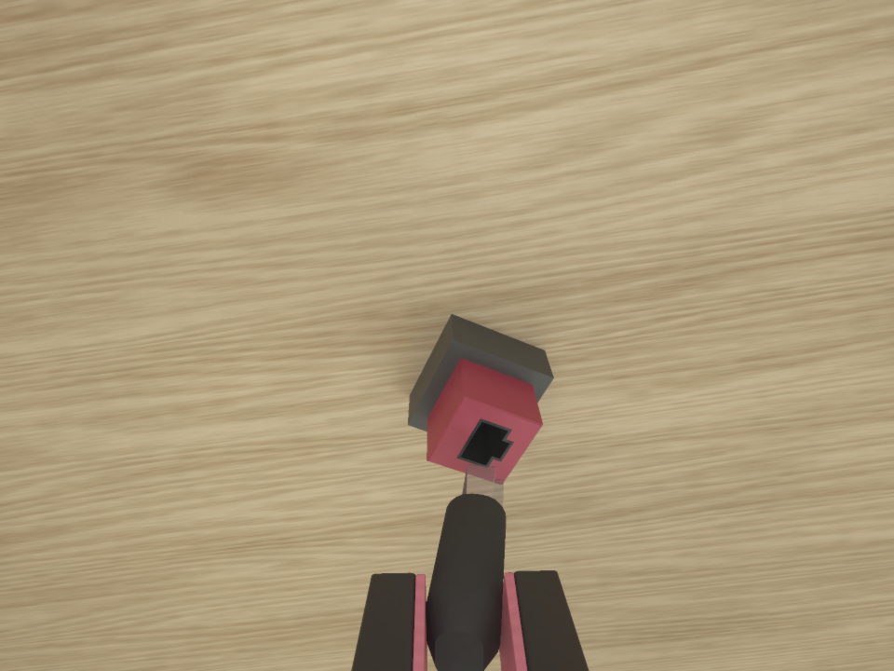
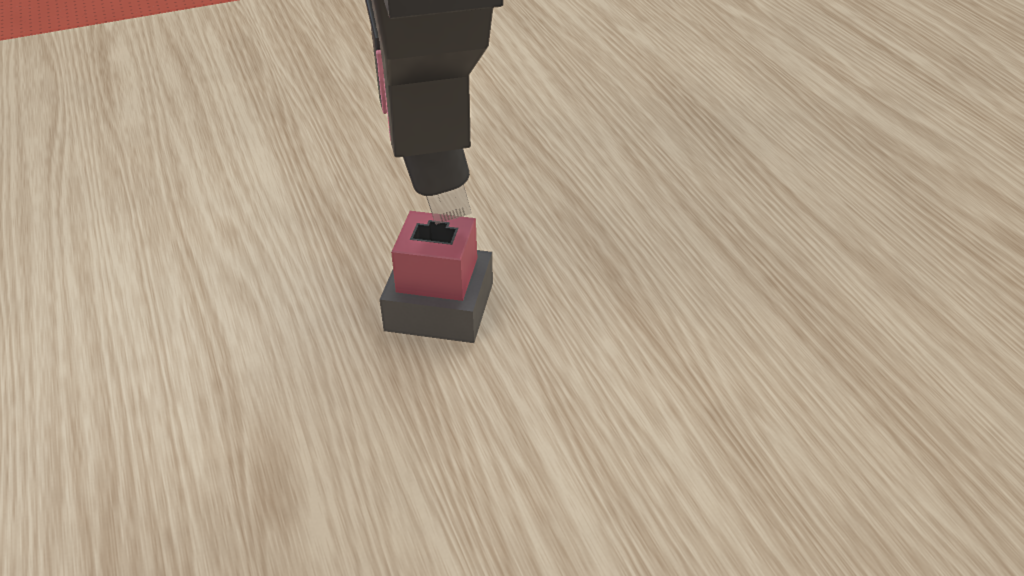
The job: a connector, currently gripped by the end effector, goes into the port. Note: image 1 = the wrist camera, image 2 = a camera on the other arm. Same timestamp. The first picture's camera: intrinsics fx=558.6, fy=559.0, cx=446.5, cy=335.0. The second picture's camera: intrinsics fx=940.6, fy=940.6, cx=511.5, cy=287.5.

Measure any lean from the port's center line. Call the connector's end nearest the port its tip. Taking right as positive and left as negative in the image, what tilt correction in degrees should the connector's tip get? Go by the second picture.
-10°
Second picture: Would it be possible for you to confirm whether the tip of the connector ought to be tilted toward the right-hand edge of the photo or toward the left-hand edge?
It ought to be tilted toward the left-hand edge.
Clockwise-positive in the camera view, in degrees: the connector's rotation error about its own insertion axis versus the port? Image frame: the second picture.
-24°
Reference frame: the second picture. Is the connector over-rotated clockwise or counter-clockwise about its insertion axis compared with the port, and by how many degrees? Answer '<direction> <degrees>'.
counter-clockwise 24
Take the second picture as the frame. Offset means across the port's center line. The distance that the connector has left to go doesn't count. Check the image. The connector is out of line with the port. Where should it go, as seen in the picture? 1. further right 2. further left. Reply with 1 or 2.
2
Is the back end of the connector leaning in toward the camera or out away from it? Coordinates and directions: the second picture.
toward
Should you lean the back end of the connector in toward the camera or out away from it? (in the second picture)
away
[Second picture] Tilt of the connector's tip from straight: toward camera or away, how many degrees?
Away, 10°
